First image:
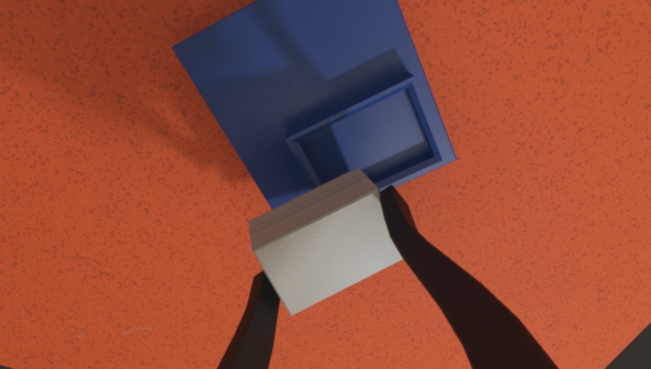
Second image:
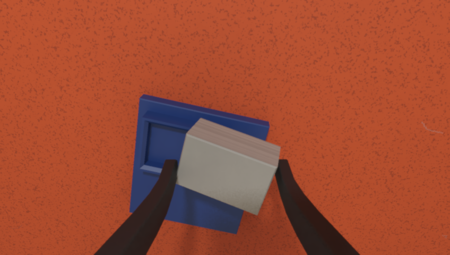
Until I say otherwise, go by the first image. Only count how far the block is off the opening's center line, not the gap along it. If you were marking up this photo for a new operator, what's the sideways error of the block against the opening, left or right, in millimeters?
Left, 25 mm

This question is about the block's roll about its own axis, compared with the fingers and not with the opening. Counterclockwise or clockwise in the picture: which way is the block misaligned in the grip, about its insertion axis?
clockwise

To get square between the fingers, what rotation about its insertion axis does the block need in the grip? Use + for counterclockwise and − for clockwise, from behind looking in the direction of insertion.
16.0°

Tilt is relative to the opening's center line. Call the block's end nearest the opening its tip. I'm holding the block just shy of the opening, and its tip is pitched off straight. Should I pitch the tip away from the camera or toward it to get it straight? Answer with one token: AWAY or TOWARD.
TOWARD

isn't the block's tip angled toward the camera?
no

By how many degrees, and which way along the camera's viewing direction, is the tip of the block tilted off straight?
1.9° away from the camera

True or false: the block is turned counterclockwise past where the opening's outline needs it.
False

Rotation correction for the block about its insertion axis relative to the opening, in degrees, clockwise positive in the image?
-3.3

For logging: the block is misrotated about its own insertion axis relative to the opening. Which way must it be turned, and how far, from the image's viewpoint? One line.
counterclockwise 3.3 degrees

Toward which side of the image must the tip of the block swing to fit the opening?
Right

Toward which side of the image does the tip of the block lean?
Left

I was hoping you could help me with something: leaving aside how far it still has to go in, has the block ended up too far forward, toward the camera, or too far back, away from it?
back

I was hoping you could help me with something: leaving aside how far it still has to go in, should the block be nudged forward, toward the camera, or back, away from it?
forward

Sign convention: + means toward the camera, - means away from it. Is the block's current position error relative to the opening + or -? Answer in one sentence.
The error is -.
